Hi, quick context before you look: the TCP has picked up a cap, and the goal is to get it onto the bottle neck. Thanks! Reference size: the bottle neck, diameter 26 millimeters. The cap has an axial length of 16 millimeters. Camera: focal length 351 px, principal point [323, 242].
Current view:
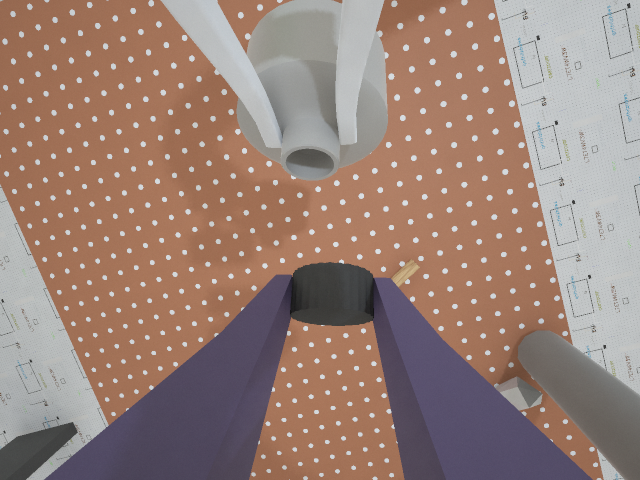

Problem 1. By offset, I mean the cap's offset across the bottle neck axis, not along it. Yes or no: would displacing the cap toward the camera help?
Yes

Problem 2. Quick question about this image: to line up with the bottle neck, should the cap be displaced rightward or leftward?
It should be displaced leftward.

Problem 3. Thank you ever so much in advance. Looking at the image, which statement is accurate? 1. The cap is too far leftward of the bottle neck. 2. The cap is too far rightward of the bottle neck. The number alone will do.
2
